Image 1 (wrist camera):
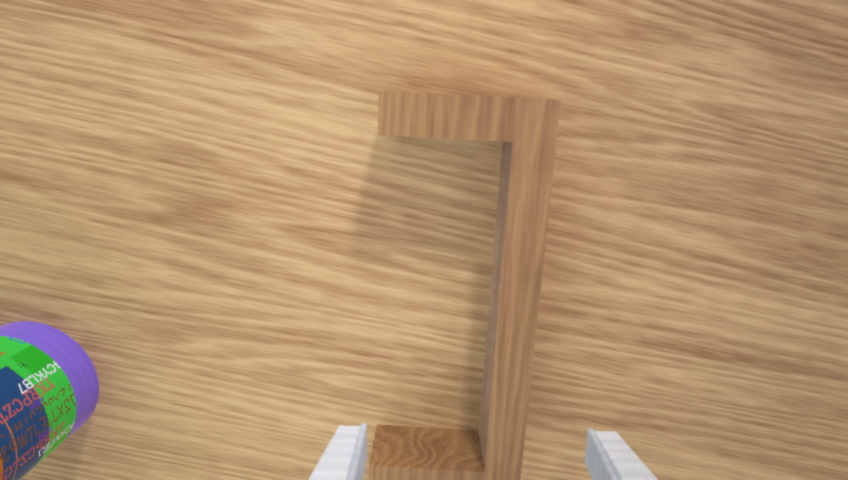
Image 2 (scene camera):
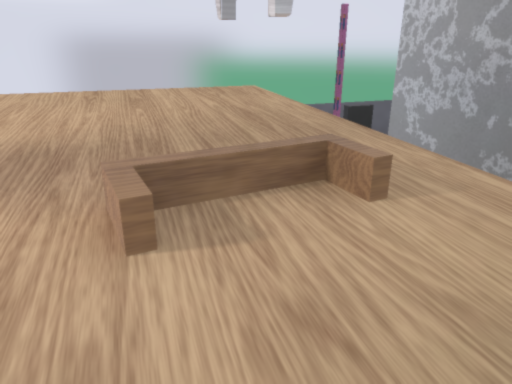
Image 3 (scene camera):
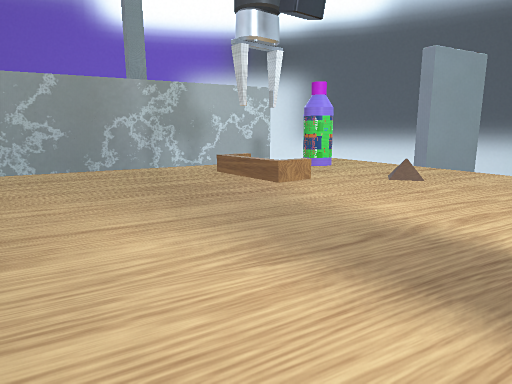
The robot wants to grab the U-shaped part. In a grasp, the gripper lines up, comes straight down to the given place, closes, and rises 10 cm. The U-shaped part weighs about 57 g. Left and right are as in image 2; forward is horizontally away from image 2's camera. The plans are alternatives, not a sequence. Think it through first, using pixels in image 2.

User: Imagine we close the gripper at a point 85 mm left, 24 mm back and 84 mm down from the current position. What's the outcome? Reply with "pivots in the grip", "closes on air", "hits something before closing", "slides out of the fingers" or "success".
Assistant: Open fingertips: (81, 176) and (95, 206)
Their height above the table: 16 mm
Way in: clear.
Between the pads: nothing. They close 4 mm to the side of it.
Answer: closes on air

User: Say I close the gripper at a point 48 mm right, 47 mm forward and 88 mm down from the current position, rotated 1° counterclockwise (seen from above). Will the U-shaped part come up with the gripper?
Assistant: Open fingertips: (299, 151) and (344, 169)
Their height above the table: 12 mm
Way in: a finger hits the U-shaped part at (352, 145).
Answer: No

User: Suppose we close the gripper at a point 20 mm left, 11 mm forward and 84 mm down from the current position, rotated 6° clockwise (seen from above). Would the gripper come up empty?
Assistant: Open fingertips: (205, 159) and (230, 183)
Their height above the table: 16 mm
Way in: clear.
The fingers overlap it by 12 mm from their tips.
Width at the pads: 14 mm
Once gripped, the pads press on it head-on.
Weight: about 57 g
Center of mass: (243, 175), 16 mm horizontally from the middle of where it's gripped
The pads can hold that.
Answer: No.
